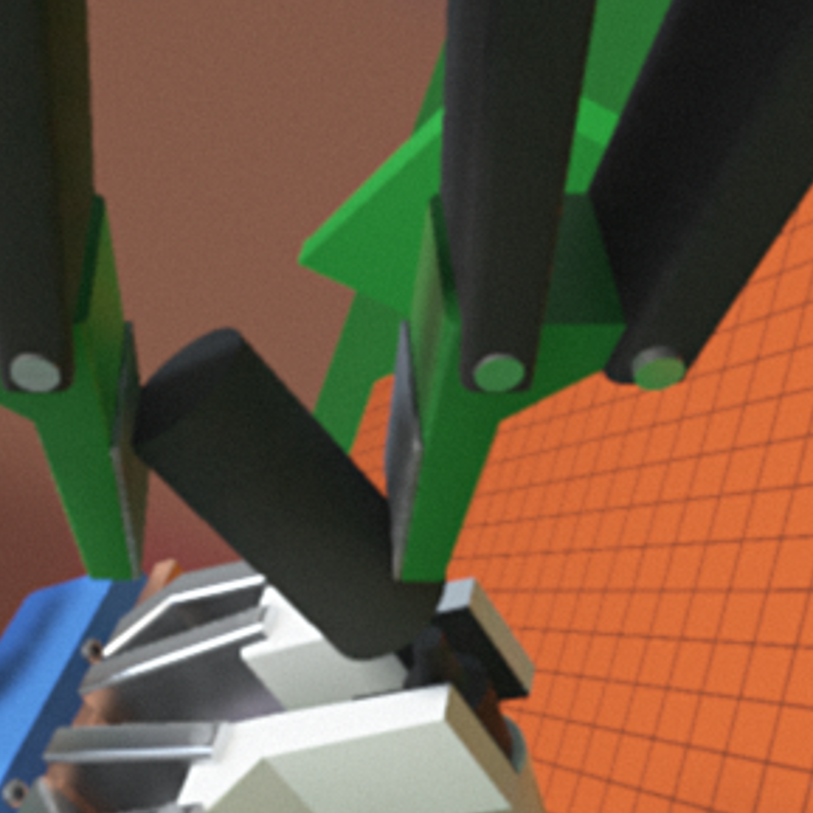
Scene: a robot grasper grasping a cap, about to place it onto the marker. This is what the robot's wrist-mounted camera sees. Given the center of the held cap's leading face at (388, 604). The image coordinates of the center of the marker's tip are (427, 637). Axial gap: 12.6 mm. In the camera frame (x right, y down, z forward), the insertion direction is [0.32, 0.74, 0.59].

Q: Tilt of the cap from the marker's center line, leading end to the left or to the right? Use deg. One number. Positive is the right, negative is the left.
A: +19
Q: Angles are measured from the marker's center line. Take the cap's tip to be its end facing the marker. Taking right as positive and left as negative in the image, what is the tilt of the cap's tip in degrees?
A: 19°
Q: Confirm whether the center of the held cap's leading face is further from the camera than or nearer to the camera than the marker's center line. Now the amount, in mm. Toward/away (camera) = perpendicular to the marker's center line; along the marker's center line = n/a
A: Nearer, 3.9 mm
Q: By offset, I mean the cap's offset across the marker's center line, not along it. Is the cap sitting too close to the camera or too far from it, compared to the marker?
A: Too close
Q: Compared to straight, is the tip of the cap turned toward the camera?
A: Yes
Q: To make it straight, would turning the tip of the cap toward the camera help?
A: No
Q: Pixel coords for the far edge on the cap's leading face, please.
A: (377, 564)
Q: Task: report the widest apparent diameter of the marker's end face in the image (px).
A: 30 px
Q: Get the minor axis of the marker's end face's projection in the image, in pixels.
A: 22 px
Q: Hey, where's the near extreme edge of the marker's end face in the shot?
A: (431, 648)
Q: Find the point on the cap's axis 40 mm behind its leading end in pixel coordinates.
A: (200, 407)
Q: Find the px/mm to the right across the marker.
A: 6.9
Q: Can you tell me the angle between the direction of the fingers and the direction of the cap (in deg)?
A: 41 degrees
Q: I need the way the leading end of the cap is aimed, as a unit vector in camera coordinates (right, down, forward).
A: [0.62, 0.64, 0.45]
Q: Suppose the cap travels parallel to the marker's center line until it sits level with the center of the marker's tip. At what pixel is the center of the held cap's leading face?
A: (411, 663)
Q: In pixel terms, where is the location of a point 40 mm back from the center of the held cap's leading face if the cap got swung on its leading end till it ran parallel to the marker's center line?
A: (300, 369)
